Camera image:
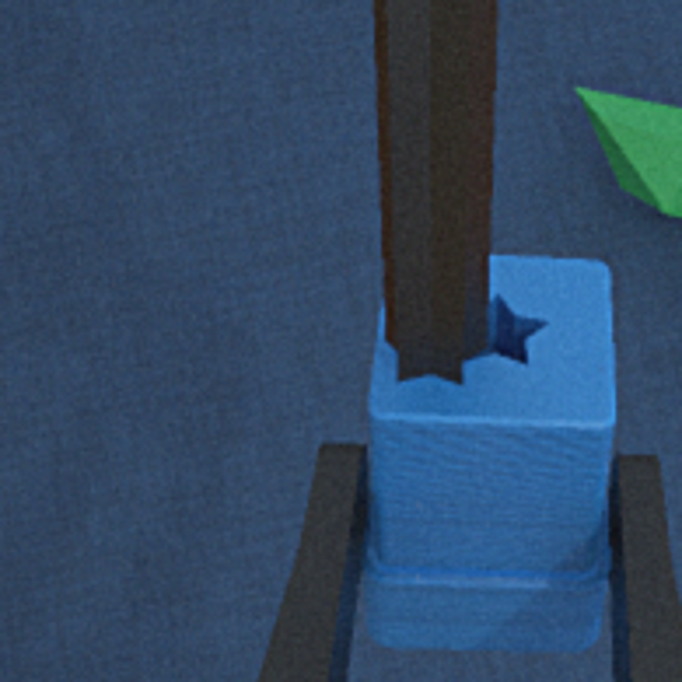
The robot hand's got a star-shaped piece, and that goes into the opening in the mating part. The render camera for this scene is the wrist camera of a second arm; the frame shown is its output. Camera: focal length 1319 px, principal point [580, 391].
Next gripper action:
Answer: Swing the star-shaped piece's rear end 4 degrees to the near side, pivoting on its tip. Shift the star-shaped piece 5.4 mm right and 3.7 mm to the far side. Then push it straight in.
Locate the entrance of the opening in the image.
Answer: [496, 331]
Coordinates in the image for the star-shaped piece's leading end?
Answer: [434, 355]
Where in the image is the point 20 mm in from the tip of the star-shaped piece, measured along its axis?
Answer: [434, 159]
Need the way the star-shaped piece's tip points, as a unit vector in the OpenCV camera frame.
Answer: [-0.07, 0.74, 0.67]
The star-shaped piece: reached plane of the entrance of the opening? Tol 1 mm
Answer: Yes
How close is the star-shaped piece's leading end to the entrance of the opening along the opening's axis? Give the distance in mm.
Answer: 0.6 mm
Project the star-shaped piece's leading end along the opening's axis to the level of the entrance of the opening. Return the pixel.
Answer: [434, 359]
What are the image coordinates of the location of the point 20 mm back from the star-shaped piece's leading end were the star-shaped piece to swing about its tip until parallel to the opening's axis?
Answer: [433, 170]
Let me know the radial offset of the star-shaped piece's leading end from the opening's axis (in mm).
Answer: 6.6
